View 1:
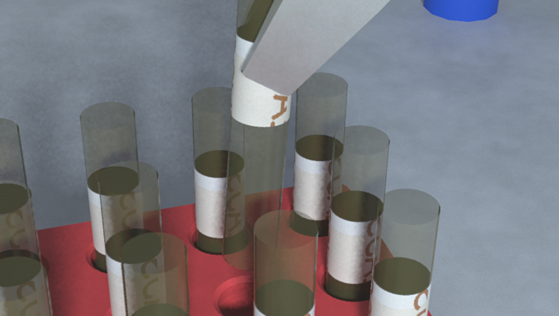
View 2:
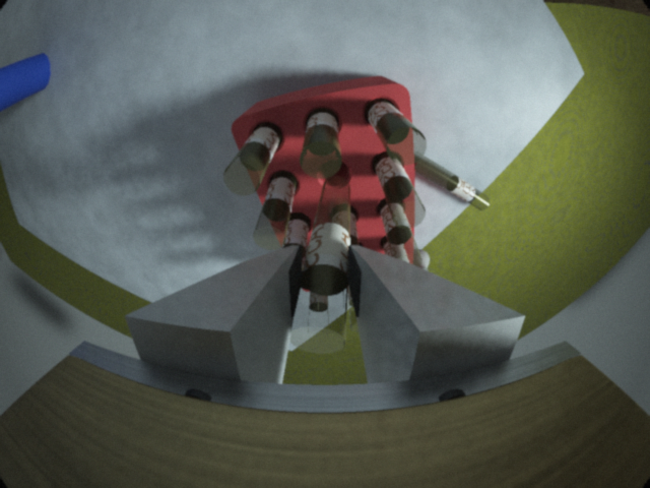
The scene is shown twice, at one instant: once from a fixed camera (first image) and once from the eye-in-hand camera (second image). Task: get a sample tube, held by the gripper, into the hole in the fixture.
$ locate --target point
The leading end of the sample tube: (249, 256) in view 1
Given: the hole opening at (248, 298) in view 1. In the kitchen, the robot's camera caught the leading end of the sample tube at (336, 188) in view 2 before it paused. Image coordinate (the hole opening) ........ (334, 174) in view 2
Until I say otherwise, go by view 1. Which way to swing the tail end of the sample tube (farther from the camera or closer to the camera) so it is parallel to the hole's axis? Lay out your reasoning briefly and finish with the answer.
If it were straight, the sample tube would be seen about 51° from end-on
It's seen about 57° from end-on
Its tail end leans 57 - 51 = 6° farther from the camera, so its tip points closer to the camera
Final answer: Closer

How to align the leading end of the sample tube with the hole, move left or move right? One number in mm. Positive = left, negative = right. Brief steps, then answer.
Tip at (249, 256), hole at (248, 298)
Gap along the axis ≈ 22.3 mm
Pushed straight in, it lands at (249, 300)
Its miss has a component of 0.4 px right
Scale that way ≈ 2.52 px/mm
Offset = 0.4 / 2.52 = 0.2 mm
Final answer: 0.2

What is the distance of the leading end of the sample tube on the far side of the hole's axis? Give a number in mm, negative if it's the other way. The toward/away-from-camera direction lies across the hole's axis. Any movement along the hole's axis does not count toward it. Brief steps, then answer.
View 1: tip at (249, 256), hole at (248, 298)
View 2: tip at (336, 188), hole at (334, 174)
Let g be the gap along the axis, d the offset away from view 1's camera, and s the offset to the right in view 1
s ≈ 0.2 mm
In view 1 it looks 16.1 mm out along the axis: 0.75 g + 0.66 d = 16.1
In view 2 it looks 1.0 mm across the axis (right is positive): -0.99 d + 0.14 s = 1.0
Solving: g = 22.3 mm, d = -1.0 mm
Final answer: -1.0

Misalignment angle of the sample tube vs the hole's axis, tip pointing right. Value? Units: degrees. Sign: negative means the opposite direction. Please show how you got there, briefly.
Tip at (249, 256)
50 mm back along its center line: (258, 141)
If it were straight, that would be at (249, 147)
The difference has a component of 9.0 px right
At about 2.78 px/mm, that's 9.0 / 2.78 = 3.2 mm
Its tail end leans asin(3.2 / 50) = 4° that way, so its tip points left
Final answer: -4
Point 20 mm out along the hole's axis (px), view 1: (248, 259)
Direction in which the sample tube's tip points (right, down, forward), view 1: [-0.08, 0.88, 0.46]
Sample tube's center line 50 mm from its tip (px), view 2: (331, 227)
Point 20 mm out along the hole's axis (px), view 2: (335, 186)
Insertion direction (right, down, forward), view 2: [0.00, -0.69, 0.73]
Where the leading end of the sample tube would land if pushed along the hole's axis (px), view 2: (335, 174)
